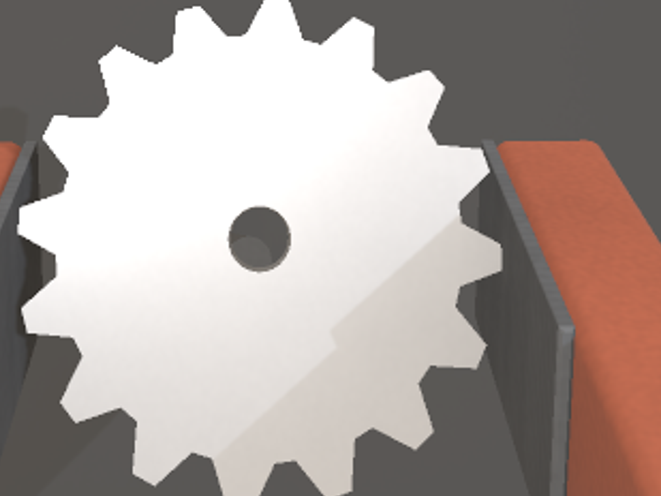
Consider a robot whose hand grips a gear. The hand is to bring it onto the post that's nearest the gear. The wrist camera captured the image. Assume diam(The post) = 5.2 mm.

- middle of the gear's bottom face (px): (259, 237)
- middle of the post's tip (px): (248, 260)
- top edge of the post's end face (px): (248, 236)
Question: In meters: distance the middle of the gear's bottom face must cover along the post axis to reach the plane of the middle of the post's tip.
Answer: Can't tell exactly from nearly end-on: roughly 0.006 to 0.022 m. A side view would settle it.
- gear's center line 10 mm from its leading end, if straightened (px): (269, 238)
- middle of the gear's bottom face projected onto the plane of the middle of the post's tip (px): (245, 234)
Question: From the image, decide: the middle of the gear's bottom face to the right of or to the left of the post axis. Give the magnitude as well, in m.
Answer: 0.000 m
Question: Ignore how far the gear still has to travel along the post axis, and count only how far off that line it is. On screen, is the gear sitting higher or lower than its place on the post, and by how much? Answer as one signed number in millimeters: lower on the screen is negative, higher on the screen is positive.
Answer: +3 mm
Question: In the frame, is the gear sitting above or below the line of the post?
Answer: Above
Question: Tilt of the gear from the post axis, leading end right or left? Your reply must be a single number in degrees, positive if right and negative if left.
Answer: +5.1
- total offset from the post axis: 0.003 m
